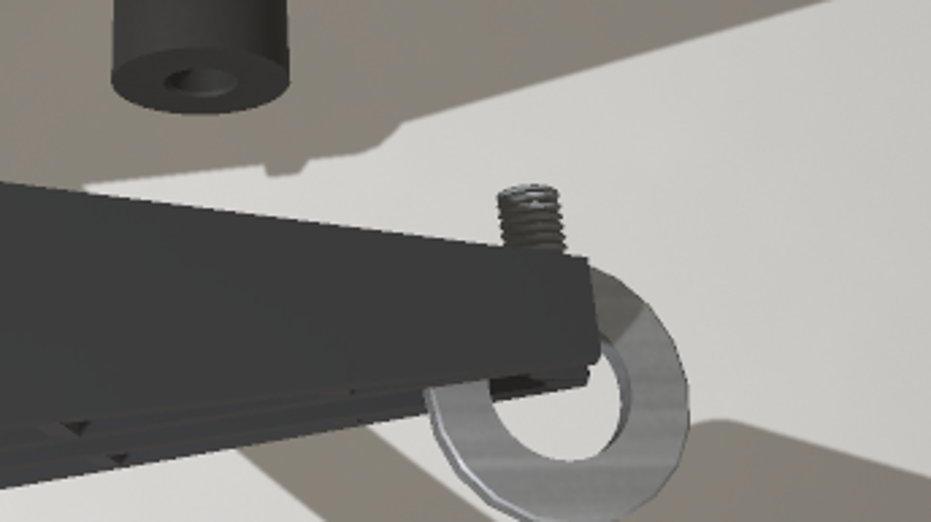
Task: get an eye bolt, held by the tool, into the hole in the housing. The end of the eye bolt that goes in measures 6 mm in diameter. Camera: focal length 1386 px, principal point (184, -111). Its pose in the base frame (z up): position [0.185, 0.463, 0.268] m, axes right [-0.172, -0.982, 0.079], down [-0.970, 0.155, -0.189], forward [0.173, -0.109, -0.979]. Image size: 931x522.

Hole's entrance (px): (200, 83)
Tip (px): (526, 193)
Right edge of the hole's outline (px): (234, 81)
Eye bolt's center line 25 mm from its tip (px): (567, 478)
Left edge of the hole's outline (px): (167, 84)
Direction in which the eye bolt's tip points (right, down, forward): [-0.01, -0.86, 0.51]
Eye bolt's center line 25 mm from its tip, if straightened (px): (563, 478)
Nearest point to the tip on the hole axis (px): (201, 169)

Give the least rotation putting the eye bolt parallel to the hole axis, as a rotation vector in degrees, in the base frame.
[0, 0, -1]

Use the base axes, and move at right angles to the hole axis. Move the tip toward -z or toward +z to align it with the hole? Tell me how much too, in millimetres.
+z, 4.2 mm

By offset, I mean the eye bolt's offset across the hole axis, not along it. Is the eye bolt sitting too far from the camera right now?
Yes

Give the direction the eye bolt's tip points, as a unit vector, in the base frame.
[0.93, -0.17, -0.33]

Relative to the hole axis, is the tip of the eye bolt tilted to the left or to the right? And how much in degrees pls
Left, 1°

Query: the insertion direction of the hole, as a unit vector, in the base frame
[0.93, -0.19, -0.32]

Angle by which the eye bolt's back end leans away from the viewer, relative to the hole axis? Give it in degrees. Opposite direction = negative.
0
